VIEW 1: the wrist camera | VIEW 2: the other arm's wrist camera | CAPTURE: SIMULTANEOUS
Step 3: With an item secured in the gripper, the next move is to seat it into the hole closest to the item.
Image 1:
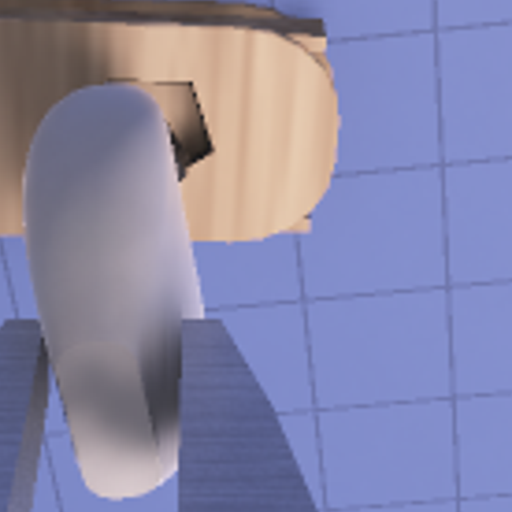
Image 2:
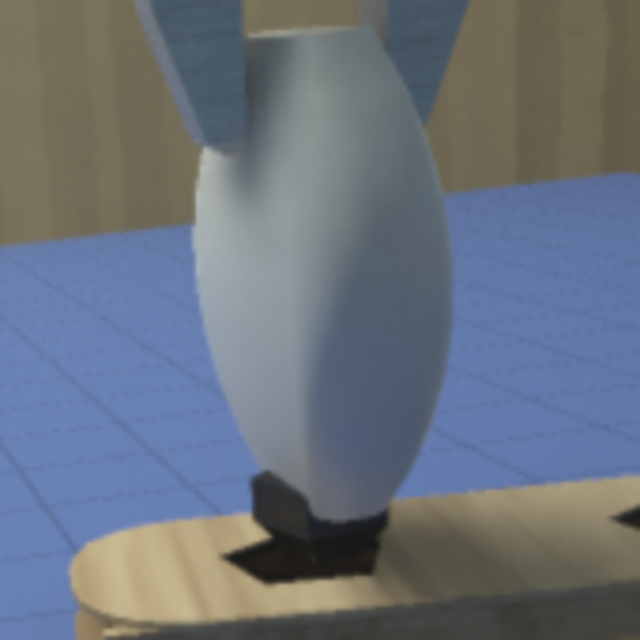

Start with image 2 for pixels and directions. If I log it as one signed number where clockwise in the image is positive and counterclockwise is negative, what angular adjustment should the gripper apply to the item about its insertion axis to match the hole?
11.4°

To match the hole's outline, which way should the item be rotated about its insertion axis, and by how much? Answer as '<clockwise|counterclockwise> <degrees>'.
clockwise 11.4

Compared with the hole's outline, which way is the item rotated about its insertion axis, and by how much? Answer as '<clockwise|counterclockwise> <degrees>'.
counterclockwise 11.4

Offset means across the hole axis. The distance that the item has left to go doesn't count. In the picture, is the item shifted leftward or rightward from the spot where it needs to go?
It's shifted rightward.

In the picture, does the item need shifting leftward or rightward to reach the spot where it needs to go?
It needs shifting leftward.

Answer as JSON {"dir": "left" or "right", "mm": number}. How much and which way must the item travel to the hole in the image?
{"dir": "left", "mm": 3}

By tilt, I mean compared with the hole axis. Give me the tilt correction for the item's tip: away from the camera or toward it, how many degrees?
Toward the camera, 1.8°
